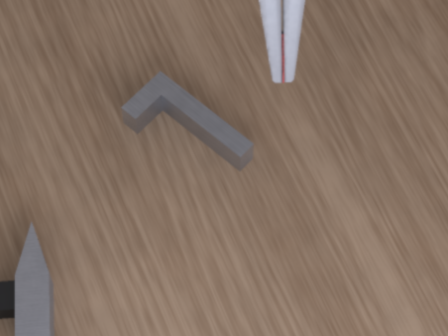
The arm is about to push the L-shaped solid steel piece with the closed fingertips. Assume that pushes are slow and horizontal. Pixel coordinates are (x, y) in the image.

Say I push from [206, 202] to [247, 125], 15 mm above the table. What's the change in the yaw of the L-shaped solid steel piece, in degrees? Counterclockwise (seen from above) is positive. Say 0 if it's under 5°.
35
